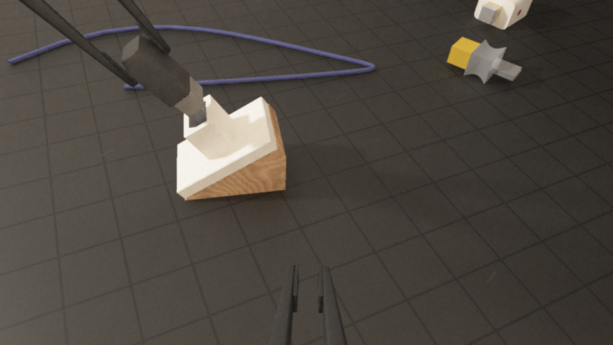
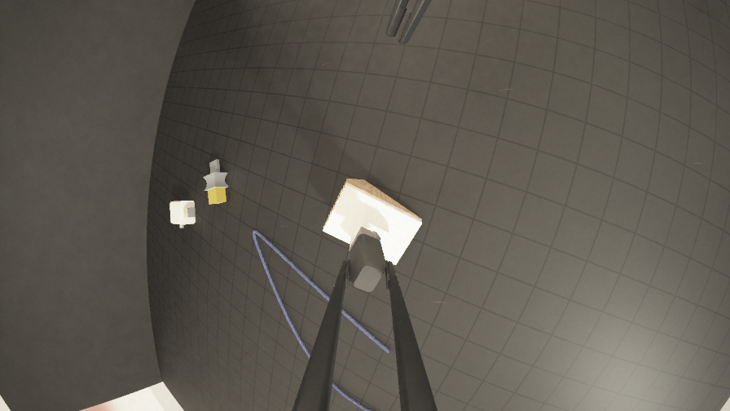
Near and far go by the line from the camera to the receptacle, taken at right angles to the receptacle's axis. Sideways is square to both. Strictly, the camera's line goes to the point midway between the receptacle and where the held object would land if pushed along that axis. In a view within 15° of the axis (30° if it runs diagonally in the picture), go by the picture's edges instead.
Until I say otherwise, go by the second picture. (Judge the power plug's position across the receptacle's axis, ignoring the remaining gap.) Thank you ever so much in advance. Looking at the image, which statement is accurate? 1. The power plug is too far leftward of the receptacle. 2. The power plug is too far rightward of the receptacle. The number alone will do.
1
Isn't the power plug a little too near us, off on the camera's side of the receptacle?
Yes
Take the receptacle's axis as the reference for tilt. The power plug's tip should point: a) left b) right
b
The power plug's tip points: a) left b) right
a
